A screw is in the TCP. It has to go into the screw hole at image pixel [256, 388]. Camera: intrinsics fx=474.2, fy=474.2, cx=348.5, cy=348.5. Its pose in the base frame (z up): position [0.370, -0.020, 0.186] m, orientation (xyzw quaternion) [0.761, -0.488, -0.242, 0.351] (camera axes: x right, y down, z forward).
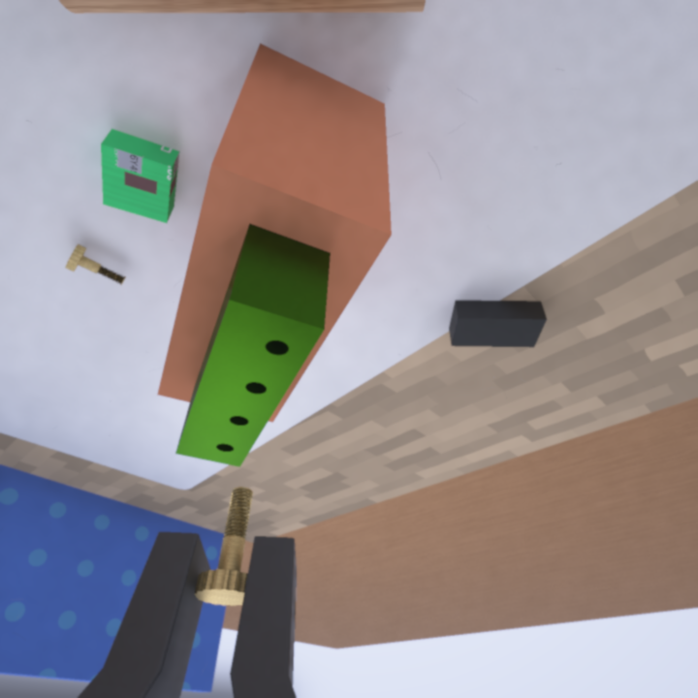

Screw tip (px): (242, 491)
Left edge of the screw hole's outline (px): (245, 386)
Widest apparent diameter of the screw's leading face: 21 px
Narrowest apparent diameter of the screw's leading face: 9 px
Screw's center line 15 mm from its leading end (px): (233, 545)
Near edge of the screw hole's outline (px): (257, 382)
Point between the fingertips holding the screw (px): (231, 554)
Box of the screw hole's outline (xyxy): [245, 382, 266, 394]
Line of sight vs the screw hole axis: 56 degrees
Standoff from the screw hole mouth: 29 mm
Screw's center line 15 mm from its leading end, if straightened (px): (233, 546)
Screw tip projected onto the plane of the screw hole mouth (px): (258, 404)

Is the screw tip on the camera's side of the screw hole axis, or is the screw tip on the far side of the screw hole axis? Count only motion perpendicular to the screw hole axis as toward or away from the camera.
Far side

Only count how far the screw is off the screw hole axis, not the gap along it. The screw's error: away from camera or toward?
Away from the camera.

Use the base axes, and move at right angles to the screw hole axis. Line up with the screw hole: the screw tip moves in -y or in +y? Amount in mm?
3 mm +y

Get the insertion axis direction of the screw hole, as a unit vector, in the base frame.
[0.00, 0.00, -1.00]

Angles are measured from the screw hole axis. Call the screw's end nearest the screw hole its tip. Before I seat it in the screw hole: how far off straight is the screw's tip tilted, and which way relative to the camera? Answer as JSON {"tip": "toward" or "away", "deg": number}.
{"tip": "away", "deg": 2}

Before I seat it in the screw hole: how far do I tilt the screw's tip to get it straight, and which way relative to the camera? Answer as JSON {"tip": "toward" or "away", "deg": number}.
{"tip": "toward", "deg": 2}

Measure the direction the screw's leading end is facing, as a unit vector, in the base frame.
[-0.04, -0.01, -1.00]
